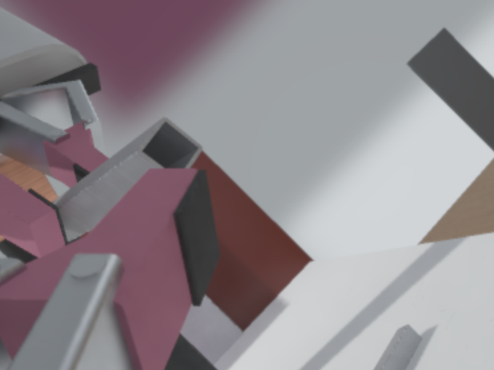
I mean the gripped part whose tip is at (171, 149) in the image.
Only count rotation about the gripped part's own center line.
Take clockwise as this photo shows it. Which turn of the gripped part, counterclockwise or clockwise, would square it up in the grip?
clockwise

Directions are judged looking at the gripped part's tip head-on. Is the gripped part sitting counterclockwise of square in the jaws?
yes

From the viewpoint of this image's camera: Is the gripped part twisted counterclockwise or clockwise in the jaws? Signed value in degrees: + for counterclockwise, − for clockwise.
+18

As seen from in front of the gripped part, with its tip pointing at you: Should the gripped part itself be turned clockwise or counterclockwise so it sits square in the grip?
clockwise
